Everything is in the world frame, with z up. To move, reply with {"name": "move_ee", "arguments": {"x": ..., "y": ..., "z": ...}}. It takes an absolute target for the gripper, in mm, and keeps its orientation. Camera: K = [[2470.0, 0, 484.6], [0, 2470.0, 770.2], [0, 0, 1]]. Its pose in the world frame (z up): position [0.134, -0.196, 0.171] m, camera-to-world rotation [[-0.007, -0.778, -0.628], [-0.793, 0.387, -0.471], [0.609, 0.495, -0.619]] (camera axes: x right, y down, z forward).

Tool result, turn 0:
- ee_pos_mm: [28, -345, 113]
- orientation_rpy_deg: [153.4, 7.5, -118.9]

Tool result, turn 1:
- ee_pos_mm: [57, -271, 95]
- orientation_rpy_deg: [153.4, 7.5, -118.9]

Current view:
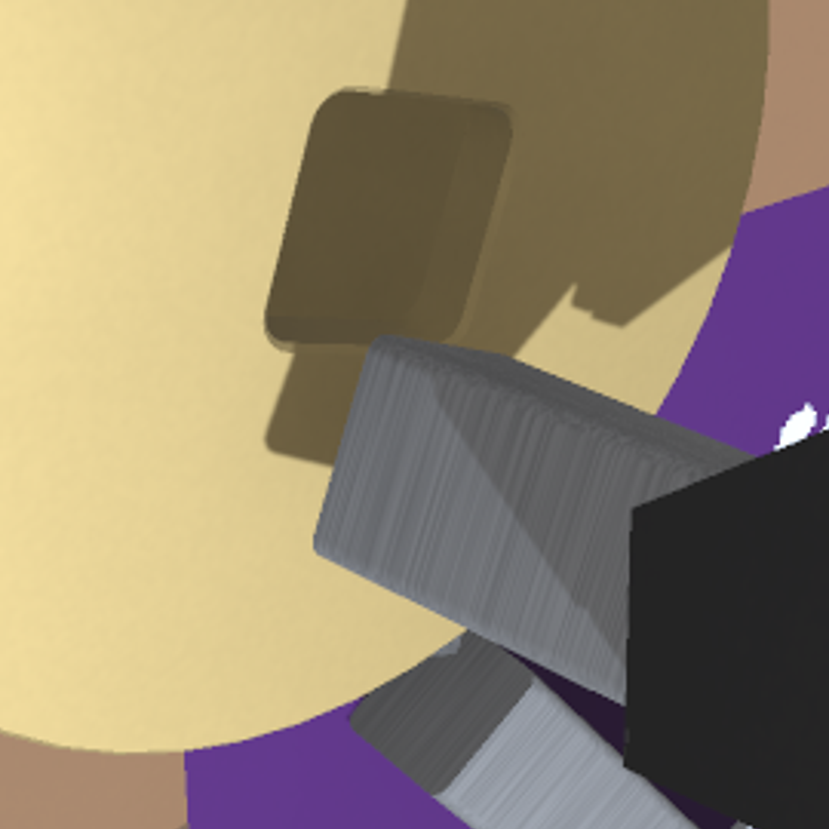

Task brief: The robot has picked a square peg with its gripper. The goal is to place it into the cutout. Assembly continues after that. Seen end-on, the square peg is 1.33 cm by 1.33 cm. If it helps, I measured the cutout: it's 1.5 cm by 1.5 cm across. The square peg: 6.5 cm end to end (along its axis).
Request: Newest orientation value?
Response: [153.4, 7.5, -118.9]
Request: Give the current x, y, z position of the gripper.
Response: [57, -271, 95]
